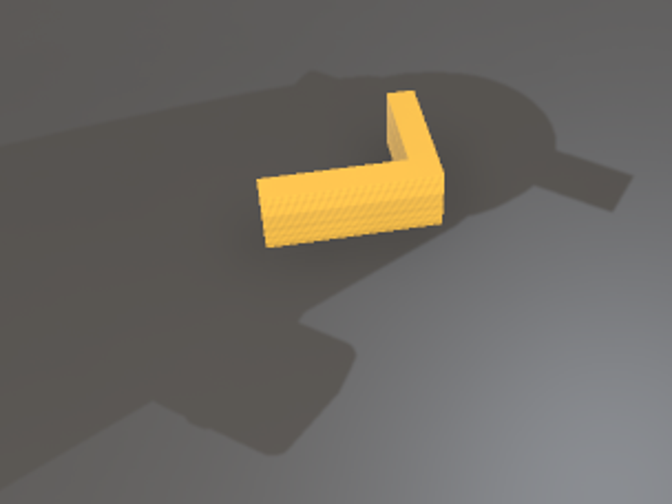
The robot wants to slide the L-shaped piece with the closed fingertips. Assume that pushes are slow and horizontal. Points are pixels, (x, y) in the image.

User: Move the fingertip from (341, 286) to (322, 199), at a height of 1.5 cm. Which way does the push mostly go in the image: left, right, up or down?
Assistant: up

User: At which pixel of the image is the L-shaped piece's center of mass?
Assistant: (375, 180)

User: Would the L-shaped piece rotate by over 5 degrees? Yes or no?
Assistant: Yes
